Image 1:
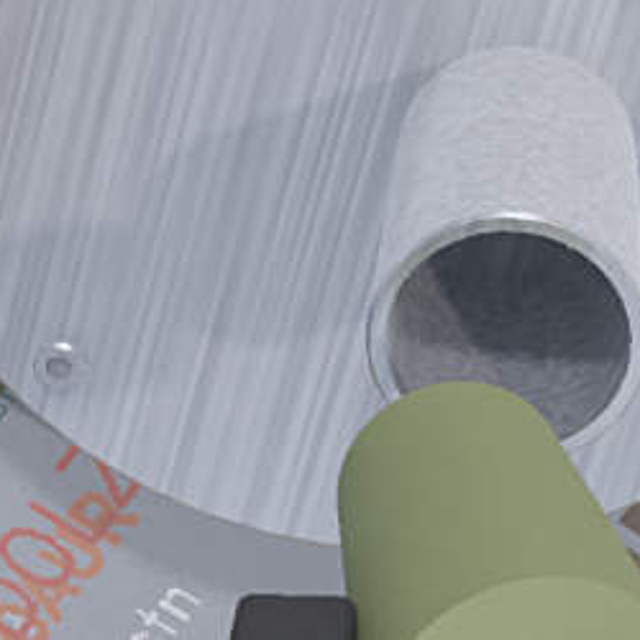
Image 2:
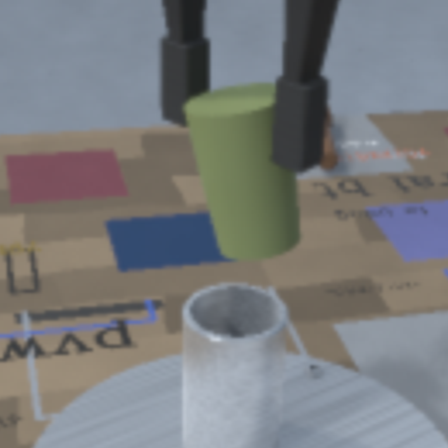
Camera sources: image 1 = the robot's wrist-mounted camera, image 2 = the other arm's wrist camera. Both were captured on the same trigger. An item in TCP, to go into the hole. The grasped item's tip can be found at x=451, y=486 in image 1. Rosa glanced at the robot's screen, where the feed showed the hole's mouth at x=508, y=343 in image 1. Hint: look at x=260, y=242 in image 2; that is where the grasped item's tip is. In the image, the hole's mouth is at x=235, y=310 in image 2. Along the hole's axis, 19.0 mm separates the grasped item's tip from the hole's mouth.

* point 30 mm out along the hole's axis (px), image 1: x=499, y=533
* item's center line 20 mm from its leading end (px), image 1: x=498, y=620
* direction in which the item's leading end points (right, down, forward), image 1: [-0.22, -0.27, 0.94]
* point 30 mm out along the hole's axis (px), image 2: x=240, y=196
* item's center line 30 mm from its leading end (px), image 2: x=238, y=112
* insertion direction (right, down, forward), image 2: [-0.05, 0.80, 0.60]
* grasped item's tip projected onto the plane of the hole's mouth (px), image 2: x=256, y=312
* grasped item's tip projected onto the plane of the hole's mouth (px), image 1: x=461, y=371
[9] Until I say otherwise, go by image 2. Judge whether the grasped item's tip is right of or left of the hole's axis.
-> right
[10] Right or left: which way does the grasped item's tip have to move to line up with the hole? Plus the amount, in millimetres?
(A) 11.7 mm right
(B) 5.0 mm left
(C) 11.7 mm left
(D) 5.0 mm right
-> B
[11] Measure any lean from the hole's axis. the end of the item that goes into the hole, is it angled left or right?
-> right
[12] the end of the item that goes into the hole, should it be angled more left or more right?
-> left
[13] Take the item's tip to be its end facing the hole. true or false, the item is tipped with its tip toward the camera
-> true
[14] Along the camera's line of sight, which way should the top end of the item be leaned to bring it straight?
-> Toward the camera
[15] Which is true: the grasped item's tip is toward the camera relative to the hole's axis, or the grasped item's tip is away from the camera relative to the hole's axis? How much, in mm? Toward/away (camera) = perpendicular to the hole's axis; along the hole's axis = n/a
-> toward, 0.4 mm
